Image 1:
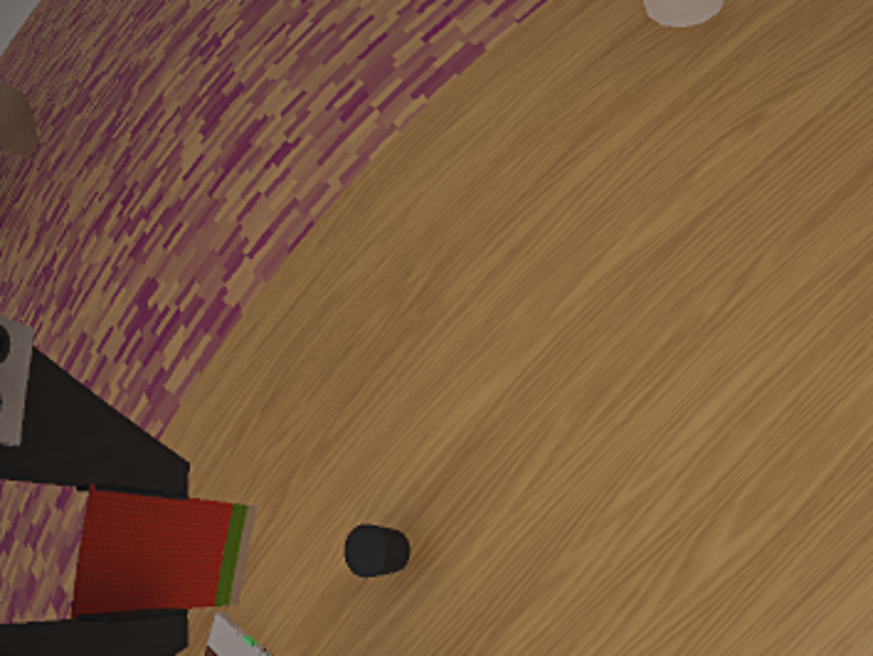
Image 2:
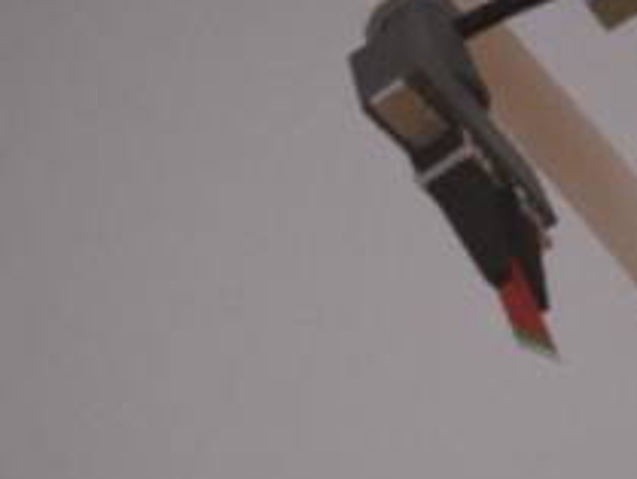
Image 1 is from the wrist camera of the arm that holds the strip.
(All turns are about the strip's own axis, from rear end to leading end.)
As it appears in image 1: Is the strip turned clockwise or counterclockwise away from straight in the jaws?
Clockwise
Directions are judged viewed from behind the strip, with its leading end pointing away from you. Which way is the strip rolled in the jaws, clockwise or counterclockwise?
Clockwise
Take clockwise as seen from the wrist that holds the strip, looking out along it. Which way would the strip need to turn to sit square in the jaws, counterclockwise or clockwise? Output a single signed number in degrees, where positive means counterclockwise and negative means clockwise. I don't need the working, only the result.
14
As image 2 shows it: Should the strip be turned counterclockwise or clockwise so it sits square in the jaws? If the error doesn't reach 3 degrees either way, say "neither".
Clockwise
